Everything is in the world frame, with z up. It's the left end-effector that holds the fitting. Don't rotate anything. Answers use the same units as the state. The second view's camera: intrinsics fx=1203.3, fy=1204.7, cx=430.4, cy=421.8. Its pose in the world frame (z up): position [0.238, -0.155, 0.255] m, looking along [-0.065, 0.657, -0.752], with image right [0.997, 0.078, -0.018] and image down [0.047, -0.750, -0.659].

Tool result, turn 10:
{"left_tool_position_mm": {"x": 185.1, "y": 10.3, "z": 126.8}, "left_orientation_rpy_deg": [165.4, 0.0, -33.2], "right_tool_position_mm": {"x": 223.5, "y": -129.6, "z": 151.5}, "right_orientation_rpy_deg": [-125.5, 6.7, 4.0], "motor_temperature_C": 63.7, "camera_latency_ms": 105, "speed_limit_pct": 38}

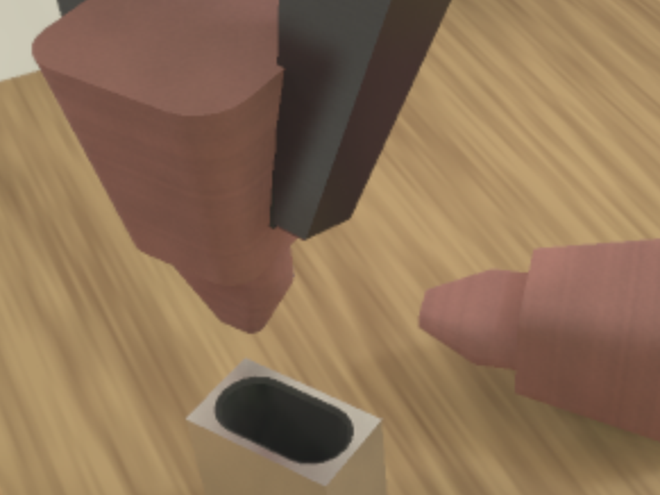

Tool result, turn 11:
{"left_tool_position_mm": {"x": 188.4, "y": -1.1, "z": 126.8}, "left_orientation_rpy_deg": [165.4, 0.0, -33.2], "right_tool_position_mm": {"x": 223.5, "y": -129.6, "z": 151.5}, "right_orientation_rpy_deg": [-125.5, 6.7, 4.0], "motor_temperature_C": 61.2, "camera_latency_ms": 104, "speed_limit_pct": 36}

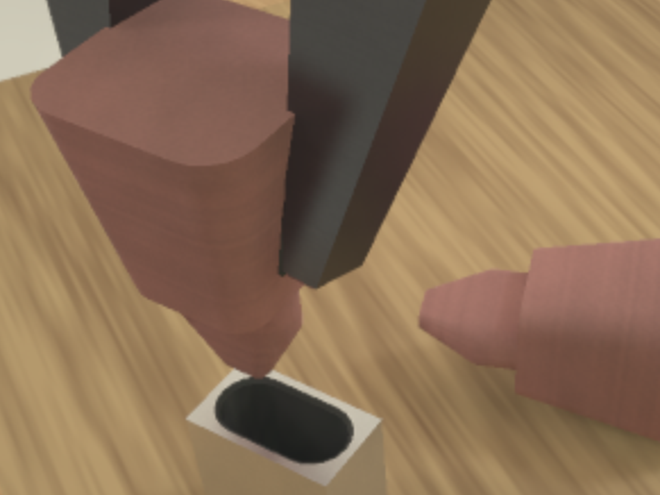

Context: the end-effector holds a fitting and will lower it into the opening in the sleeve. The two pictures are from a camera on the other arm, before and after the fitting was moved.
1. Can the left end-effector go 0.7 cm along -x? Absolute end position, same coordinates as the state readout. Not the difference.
{"x": 181.4, "y": -1.1, "z": 126.8}
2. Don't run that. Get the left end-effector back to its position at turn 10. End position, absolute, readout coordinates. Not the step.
{"x": 185.1, "y": 10.3, "z": 126.8}
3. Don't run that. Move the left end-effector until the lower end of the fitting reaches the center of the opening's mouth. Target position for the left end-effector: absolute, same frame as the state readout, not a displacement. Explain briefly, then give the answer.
Now at {"x": 188.4, "y": -1.1, "z": 126.8}
Move by {"x": 7.2, "y": -7.5, "z": -6.8}
x: 188.4 + 7.2 = 195.6
y: -1.1 - 7.5 = -8.6
z: 126.8 - 6.8 = 120.0
Answer: {"x": 195.6, "y": -8.6, "z": 120.0}
